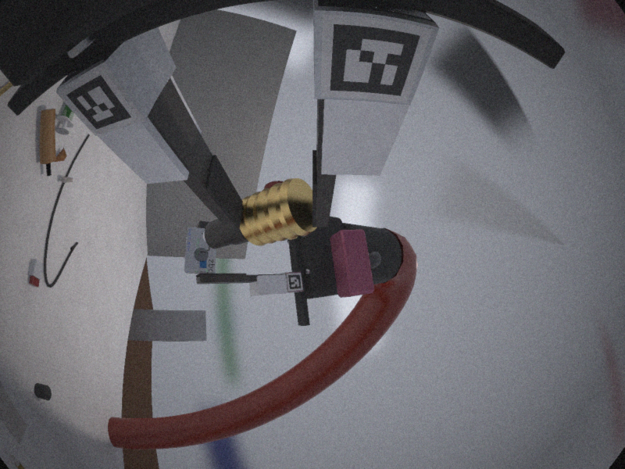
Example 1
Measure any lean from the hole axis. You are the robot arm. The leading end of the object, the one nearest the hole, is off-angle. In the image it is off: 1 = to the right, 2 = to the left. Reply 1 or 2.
2
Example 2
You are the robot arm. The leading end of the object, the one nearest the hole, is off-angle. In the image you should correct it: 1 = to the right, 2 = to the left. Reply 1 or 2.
1
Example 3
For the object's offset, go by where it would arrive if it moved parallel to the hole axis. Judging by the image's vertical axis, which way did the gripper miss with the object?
Up
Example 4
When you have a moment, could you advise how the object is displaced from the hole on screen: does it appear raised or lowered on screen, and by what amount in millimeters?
Raised, 8.0 mm
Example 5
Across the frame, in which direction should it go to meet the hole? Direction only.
left
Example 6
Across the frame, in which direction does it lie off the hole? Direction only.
right
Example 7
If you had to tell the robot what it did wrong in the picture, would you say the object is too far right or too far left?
I'd say it's too far right.
